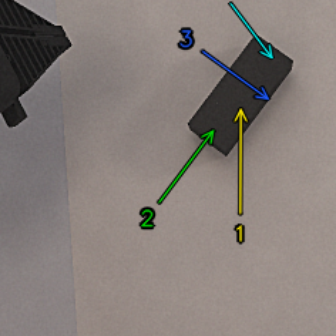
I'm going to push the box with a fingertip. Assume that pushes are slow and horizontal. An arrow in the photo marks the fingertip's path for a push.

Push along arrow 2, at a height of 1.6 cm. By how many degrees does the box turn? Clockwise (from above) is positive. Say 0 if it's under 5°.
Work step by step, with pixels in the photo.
The push goes from (159, 202) to (213, 131).
In the photo, it goes mostly up.
The center of mass is at (240, 95).
The push's line passes through the center of mass.
Pushing up, through the center of mass, slides it with almost no turn.
Answer: 0
